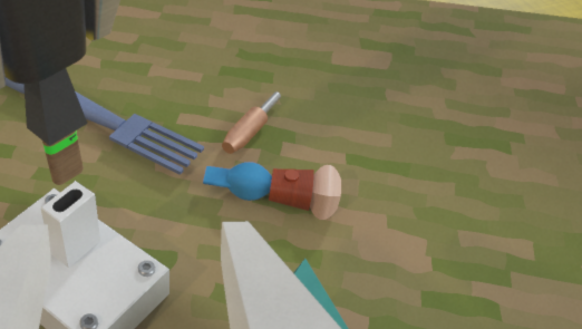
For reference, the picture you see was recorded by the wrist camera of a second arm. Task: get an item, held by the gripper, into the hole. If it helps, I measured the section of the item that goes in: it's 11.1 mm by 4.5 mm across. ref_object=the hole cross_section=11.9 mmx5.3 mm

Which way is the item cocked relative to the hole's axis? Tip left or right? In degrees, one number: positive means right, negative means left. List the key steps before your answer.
Tip at (68, 175)
50 mm back along its center line: (37, 36)
If it were straight, that would be at (46, 41)
The difference has a component of 8.1 px left
At about 3.9 px/mm, that's 8.1 / 3.9 = 2.1 mm
Its upper end leans asin(2.1 / 50) = 2° that way, so its tip points right
=> 2
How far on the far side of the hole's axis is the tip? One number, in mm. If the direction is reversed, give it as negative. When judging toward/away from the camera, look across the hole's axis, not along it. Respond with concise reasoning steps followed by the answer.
Tip at (68, 175), hole at (67, 200)
Gap along the axis ≈ 13.9 mm
Pushed straight in, it lands at (72, 204)
Its miss has a component of 4.8 px to the near side
Scale that way ≈ 2.26 px/mm
Offset = 4.8 / 2.26 = 2.1 mm
=> -2.1
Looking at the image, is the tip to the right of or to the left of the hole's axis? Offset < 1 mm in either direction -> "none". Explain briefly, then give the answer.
Tip at (68, 175), hole at (67, 200)
Gap along the axis ≈ 13.9 mm
Pushed straight in, it lands at (72, 204)
Its miss has a component of 4.5 px right
Scale that way ≈ 3.07 px/mm
Offset = 4.5 / 3.07 = 1.5 mm
=> Right
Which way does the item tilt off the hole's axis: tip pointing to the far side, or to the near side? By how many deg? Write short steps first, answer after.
If it were straight, the item would be seen about 44° from end-on
It's seen about 47° from end-on
Its upper end leans 47 - 44 = 3° to the far side, so its tip points to the near side
=> 3 degrees to the near side
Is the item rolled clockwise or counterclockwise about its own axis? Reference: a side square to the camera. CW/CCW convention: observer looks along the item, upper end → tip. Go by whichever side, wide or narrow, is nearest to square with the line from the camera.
Counterclockwise
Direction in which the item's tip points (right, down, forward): [0.08, 0.72, 0.69]
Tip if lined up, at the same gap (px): (62, 171)
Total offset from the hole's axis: 2.6 mm
